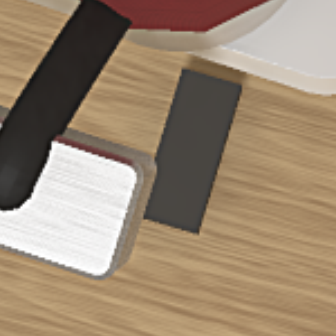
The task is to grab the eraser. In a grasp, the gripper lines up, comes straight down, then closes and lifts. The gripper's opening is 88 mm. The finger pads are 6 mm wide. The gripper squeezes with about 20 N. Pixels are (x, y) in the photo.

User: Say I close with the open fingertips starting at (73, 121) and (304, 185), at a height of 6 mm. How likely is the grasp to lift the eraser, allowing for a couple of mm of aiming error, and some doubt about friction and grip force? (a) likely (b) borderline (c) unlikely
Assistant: a
